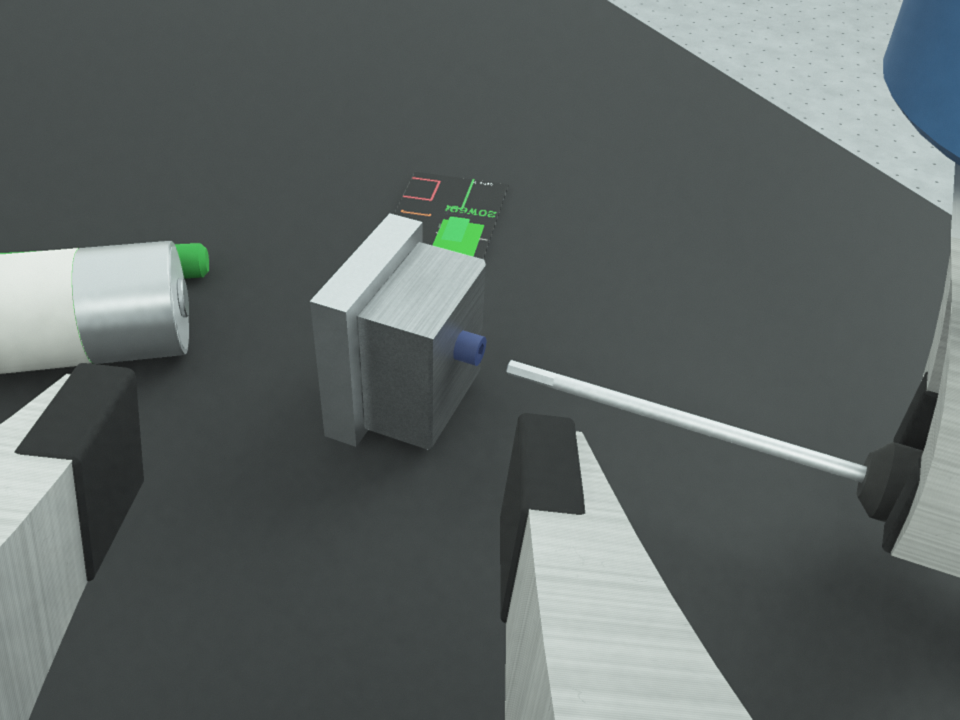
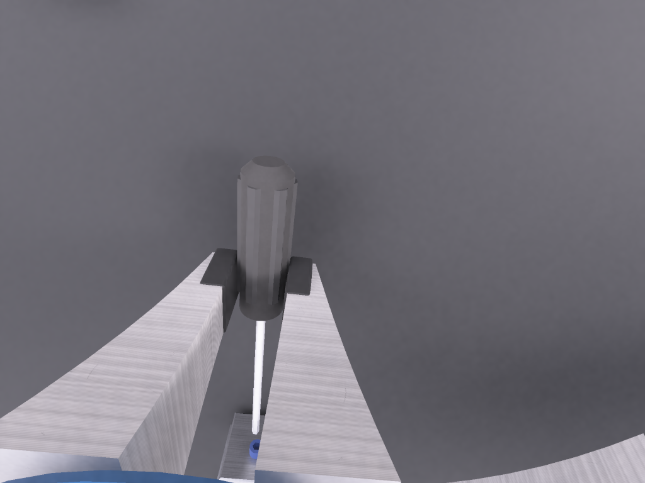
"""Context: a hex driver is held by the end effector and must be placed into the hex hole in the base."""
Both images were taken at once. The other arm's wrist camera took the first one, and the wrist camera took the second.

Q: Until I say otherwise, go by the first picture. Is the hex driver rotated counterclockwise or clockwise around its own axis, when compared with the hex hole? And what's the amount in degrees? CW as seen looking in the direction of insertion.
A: Unclear from this view: somewhere between 22° clockwise and 10° counterclockwise. A closer look or another angle would help.

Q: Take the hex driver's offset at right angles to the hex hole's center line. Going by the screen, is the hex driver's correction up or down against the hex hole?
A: The correction is up on the screen.

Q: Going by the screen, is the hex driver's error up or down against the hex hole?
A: The error is down on the screen.

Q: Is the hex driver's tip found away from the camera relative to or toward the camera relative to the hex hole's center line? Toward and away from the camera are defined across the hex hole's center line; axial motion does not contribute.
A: Away

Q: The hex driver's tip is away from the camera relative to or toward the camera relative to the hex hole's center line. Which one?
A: Away

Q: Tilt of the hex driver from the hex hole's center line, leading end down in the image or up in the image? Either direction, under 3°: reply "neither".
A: neither
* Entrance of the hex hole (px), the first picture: (480, 351)
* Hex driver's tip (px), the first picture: (508, 367)
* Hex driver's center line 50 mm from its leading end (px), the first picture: (753, 441)
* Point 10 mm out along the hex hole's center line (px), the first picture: (526, 365)
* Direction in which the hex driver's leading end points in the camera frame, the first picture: [-0.92, -0.28, 0.27]
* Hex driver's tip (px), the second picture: (255, 431)
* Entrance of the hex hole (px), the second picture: (256, 446)
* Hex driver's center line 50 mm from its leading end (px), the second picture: (259, 353)
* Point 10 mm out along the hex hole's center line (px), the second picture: (257, 433)
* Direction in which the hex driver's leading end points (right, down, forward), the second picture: [-0.12, 0.85, 0.52]
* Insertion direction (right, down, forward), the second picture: [-0.12, 0.85, 0.52]
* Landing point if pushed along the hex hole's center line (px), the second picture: (255, 438)
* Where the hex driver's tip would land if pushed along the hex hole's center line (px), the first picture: (482, 359)
